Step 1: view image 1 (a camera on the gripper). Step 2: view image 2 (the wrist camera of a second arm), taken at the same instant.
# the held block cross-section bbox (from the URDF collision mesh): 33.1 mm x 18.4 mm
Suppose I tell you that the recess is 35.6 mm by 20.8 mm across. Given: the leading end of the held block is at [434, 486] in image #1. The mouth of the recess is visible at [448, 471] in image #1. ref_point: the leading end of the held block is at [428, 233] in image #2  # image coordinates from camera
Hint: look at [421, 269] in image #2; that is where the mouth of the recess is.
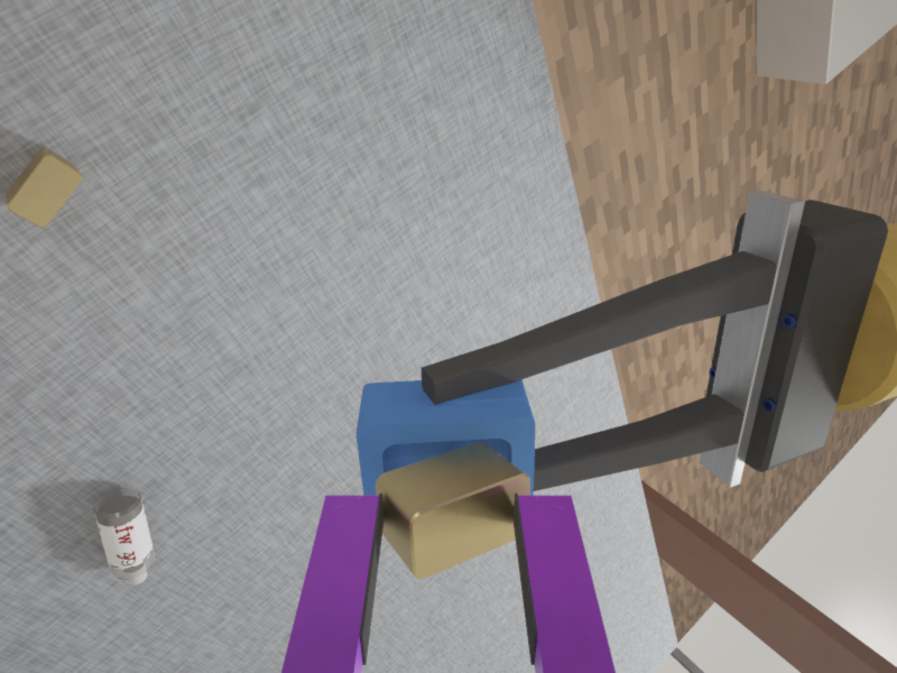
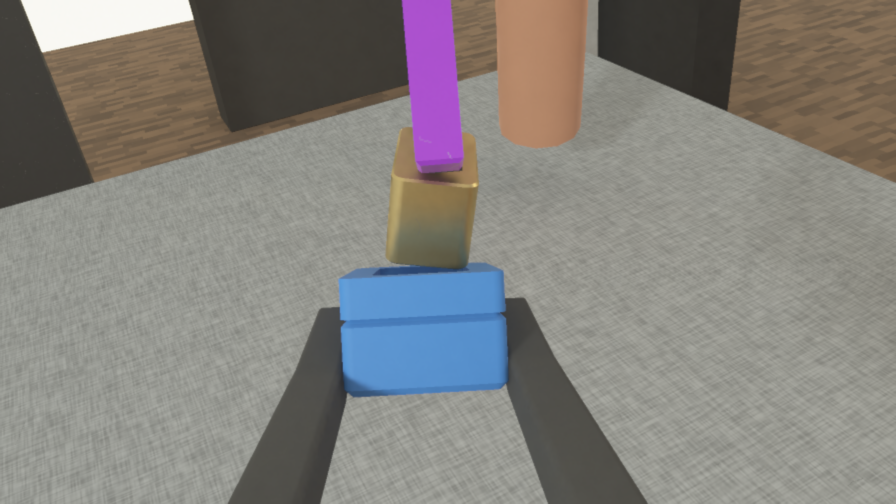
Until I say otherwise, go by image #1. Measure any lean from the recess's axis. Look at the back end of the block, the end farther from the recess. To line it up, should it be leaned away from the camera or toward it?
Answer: Away
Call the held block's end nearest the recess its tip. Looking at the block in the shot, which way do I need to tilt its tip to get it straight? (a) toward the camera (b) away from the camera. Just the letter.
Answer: a
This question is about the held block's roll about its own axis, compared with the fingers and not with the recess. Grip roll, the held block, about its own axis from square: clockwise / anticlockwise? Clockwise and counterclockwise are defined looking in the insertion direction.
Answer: Anticlockwise
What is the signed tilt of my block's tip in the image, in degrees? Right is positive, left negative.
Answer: -27.1°
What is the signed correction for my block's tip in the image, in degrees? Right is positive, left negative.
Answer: 27.1°
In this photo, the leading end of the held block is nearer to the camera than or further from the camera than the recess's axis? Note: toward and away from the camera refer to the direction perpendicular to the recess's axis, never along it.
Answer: Nearer
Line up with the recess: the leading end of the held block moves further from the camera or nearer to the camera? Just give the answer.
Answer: Further
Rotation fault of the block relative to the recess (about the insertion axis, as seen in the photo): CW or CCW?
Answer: CW
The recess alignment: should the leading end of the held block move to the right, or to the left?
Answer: Right
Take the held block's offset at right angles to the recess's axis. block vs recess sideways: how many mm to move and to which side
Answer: 3.9 mm, right
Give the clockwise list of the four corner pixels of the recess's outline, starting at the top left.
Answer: [380, 445], [512, 437], [511, 496], [387, 504]
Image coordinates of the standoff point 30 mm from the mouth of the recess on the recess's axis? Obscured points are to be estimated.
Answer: [454, 554]
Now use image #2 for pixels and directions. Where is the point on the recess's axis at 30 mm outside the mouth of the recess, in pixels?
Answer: [414, 139]
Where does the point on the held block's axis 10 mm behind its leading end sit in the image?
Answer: [432, 194]
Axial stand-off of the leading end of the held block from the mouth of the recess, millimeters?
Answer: 8.3 mm
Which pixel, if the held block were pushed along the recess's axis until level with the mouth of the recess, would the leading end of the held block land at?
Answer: [430, 268]
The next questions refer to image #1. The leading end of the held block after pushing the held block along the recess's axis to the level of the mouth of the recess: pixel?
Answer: [433, 466]
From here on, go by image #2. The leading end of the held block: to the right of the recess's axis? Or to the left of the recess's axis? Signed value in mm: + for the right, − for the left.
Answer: 2.1
